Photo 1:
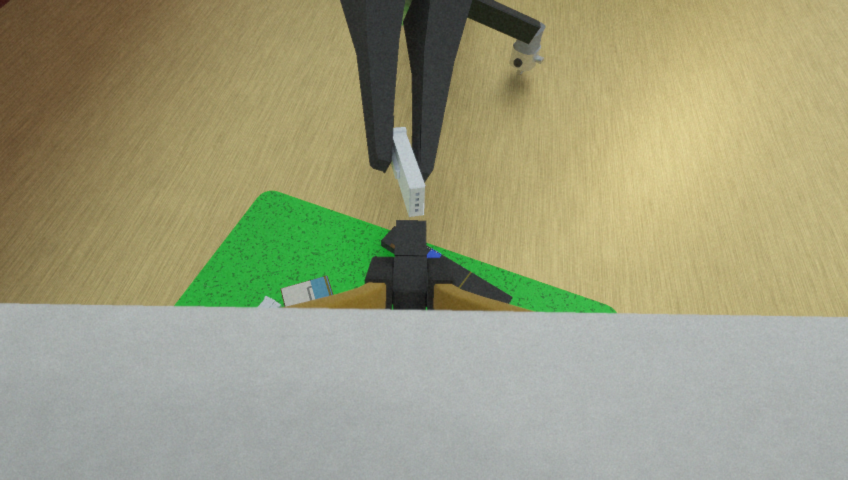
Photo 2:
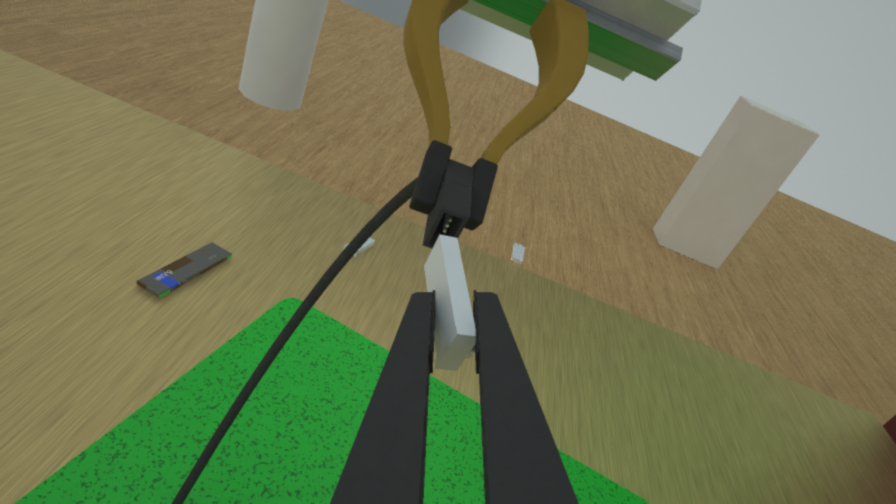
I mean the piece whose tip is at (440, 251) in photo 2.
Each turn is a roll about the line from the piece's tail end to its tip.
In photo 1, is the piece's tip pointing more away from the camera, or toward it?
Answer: toward

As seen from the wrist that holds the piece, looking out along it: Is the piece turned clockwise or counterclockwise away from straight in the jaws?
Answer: clockwise

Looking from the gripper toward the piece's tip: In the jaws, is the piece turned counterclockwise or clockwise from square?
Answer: clockwise

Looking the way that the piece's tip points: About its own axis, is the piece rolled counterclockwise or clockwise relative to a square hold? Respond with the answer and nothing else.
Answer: clockwise
